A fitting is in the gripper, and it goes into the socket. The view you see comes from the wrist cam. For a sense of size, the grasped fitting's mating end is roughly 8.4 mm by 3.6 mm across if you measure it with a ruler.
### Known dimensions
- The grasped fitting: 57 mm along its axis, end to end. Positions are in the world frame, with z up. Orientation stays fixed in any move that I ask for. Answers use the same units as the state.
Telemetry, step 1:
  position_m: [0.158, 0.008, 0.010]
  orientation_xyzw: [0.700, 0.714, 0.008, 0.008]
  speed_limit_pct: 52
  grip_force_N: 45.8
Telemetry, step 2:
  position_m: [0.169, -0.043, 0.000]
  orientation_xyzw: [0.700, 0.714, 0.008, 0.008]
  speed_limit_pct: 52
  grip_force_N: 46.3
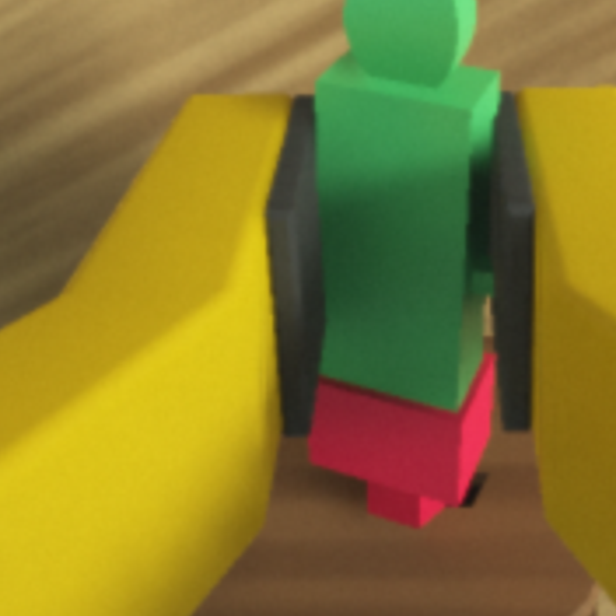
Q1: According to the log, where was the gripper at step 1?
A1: [0.158, 0.008, 0.010]
